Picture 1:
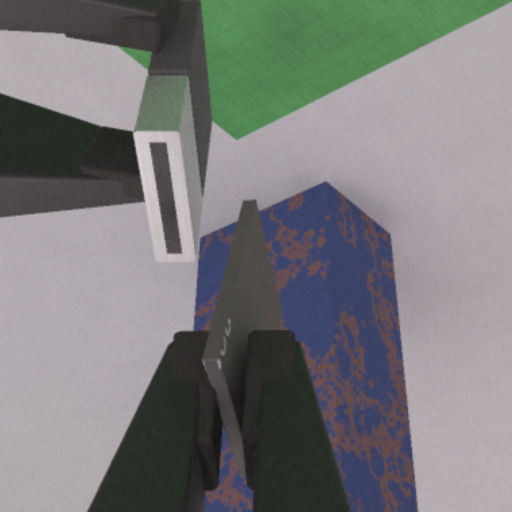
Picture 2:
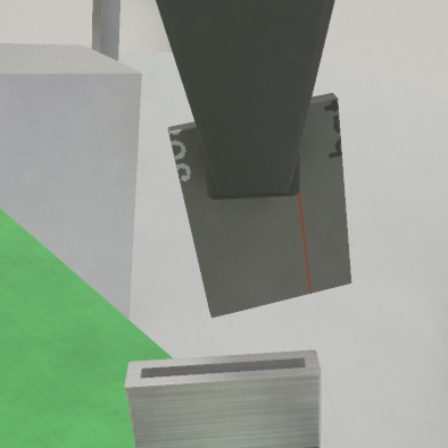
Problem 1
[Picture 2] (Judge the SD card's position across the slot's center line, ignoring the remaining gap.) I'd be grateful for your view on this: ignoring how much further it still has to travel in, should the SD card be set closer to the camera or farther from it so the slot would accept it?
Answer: closer
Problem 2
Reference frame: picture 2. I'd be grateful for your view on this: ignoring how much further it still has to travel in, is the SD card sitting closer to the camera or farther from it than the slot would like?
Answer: farther
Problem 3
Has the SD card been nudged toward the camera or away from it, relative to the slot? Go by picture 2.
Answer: Away from it
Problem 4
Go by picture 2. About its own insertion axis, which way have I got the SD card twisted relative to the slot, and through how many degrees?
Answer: Counterclockwise, through 9 degrees.
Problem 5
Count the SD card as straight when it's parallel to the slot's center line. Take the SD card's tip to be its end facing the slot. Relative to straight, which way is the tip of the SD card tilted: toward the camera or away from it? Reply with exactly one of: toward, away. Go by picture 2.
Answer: away
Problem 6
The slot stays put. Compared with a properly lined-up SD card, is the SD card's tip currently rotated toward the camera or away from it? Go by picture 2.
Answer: The tip is rotated 6° away from the camera.
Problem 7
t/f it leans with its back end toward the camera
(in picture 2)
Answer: true
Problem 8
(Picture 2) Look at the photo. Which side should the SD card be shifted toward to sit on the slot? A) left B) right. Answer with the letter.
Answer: A
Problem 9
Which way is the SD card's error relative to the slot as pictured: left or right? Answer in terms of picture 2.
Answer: Right
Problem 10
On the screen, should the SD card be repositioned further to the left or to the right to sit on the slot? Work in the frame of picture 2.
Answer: It should be repositioned further to the left.
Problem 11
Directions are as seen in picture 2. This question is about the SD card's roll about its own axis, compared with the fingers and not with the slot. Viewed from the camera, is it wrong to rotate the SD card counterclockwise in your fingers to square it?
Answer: Yes
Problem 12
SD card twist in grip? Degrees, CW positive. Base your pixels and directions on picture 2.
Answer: -9°
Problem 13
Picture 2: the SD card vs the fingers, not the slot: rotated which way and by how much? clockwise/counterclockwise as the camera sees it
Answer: counterclockwise, 9°
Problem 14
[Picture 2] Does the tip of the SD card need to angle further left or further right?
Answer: Further left
